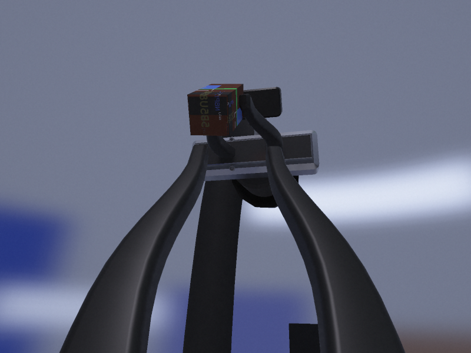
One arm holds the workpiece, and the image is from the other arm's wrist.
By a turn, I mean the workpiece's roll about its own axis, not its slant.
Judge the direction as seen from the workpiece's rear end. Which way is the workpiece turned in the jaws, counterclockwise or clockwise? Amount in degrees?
counterclockwise, 6°
